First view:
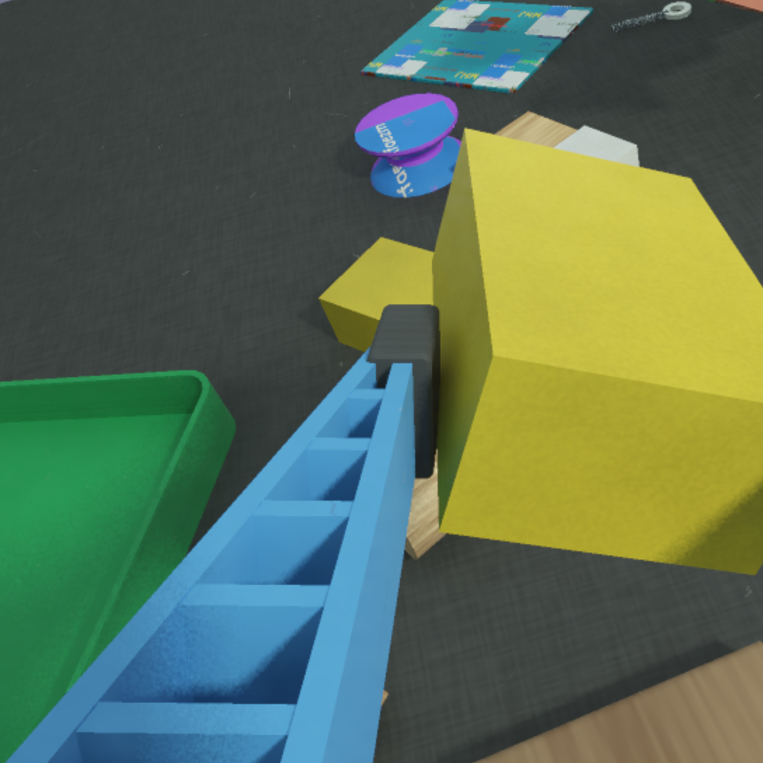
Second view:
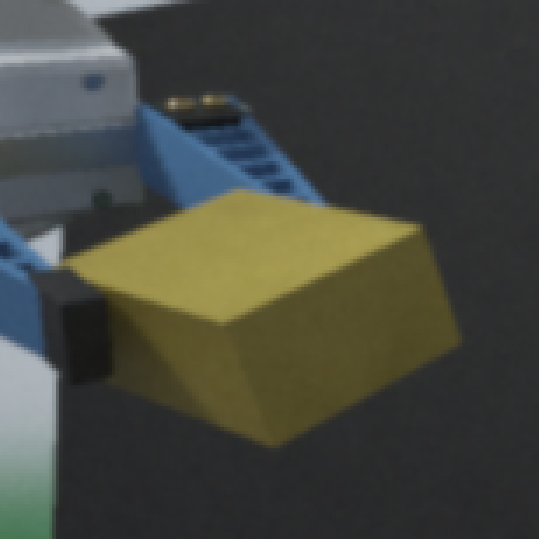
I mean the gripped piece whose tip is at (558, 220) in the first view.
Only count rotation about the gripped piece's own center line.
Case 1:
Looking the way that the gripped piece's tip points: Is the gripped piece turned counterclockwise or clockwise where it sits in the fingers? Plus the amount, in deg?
clockwise, 14°
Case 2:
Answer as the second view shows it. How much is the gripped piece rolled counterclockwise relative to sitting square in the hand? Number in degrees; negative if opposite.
+14
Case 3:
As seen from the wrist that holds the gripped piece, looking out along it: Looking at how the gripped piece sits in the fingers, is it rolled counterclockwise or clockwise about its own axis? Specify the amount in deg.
clockwise, 14°
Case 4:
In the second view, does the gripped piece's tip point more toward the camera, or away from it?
toward
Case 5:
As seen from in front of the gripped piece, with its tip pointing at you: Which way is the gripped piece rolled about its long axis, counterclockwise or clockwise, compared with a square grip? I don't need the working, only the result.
counterclockwise
